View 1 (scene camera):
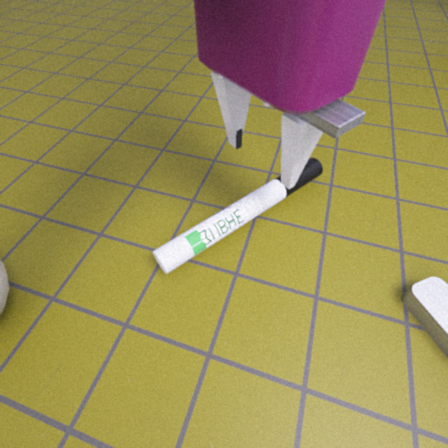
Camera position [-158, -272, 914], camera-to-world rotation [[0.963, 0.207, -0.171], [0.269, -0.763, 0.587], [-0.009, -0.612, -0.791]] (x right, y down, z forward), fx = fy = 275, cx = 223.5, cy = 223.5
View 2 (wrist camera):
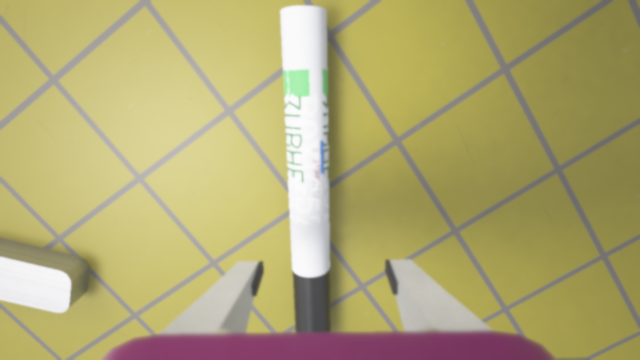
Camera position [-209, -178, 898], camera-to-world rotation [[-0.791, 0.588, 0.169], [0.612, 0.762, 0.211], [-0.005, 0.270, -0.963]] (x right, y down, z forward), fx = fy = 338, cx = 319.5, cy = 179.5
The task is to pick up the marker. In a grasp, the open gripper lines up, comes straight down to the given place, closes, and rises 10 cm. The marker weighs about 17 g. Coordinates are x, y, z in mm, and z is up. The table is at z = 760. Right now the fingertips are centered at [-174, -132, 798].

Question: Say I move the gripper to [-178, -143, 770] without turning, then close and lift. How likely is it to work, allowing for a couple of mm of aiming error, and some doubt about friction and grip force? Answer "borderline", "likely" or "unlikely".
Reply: borderline

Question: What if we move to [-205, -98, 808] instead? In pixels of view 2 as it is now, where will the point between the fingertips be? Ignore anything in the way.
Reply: [473, 308]

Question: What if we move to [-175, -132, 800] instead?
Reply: [325, 269]
